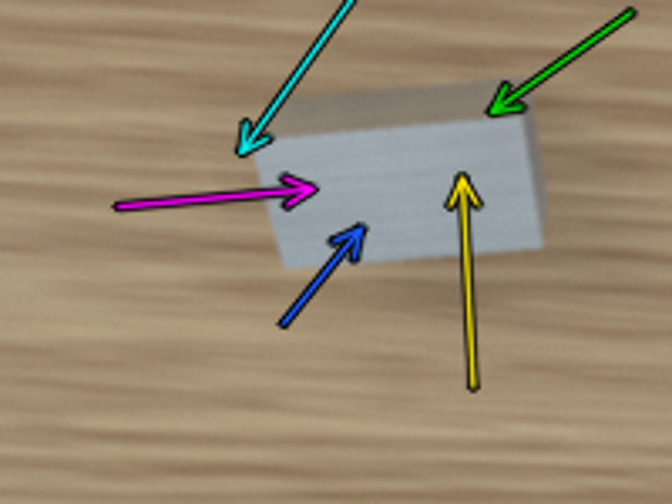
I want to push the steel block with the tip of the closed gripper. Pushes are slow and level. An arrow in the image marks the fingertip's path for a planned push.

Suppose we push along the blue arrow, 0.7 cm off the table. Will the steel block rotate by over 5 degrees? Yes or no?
Yes
